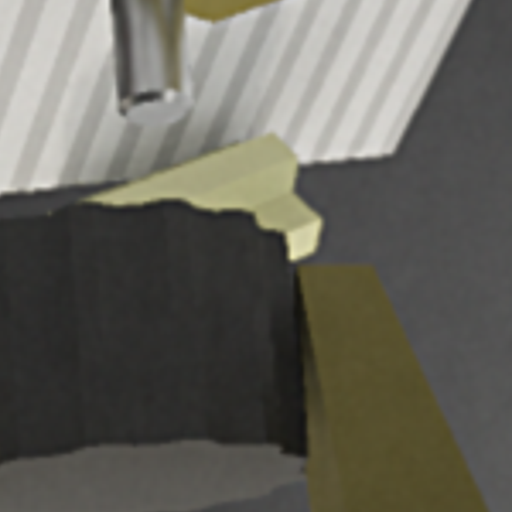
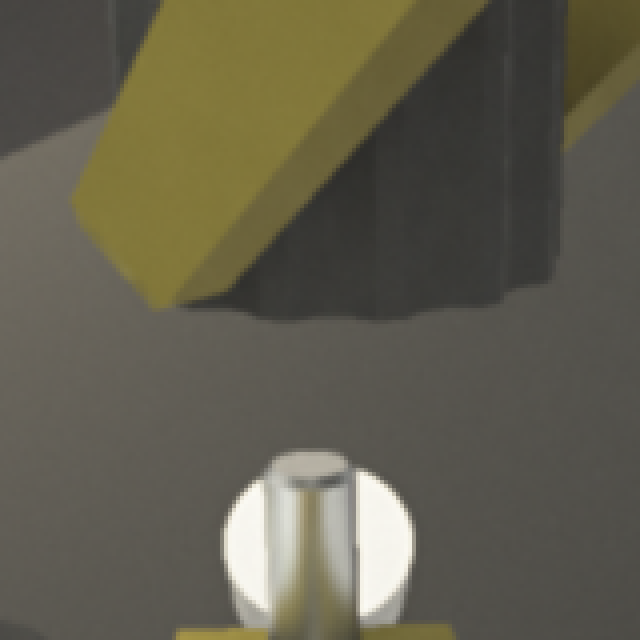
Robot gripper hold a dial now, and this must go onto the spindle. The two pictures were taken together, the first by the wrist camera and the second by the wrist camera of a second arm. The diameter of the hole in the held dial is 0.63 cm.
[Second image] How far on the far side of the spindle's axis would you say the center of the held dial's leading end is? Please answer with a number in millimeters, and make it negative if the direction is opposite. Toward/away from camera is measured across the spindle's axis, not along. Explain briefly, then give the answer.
The second image: leading end at [341, 260], spindle at [309, 464]
The first image: leading end at [112, 263], spindle at [156, 113]
Let g be the gap along the axis, d the offset away from the second image's camera, and s the offset to the right in the second image
s ≈ 2.2 mm
In the second image it looks 12.6 mm out along the axis: 0.94 g + 0.35 d = 12.6
In the first image it looks -4.3 mm across the axis (right is positive): -0.87 d - 0.49 s = -4.3
Solving: g = 12.0 mm, d = 3.7 mm
So: 3.7

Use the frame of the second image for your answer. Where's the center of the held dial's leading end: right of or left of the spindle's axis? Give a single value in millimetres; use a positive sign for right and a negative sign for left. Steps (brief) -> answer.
Leading end at [341, 260], spindle at [309, 464]
Gap along the axis ≈ 12.0 mm
Pushed straight on, it lands at [344, 443]
Its miss has a component of 35.3 px right
Scale that way ≈ 15.71 px/mm
Offset = 35.3 / 15.71 = 2.2 mm
So: 2.2
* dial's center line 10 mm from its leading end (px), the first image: [122, 390]
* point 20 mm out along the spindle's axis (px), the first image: [177, 359]
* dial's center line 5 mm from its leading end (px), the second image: [340, 180]
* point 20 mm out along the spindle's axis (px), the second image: [301, 144]
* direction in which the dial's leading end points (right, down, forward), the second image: [0.01, 0.91, 0.41]
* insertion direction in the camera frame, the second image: [0.02, 0.92, 0.40]
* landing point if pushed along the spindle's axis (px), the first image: [101, 117]

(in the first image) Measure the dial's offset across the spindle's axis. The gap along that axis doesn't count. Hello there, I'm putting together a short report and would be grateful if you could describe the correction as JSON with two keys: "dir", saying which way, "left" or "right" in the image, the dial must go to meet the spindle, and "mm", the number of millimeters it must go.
{"dir": "right", "mm": 4.3}

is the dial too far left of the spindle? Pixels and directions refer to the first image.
yes
